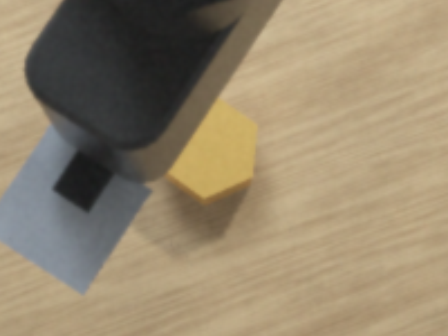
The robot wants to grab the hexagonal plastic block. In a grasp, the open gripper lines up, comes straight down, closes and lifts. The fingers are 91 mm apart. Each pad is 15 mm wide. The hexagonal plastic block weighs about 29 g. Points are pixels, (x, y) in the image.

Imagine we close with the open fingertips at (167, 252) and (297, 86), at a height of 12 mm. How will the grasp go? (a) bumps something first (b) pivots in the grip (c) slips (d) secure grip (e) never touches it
d
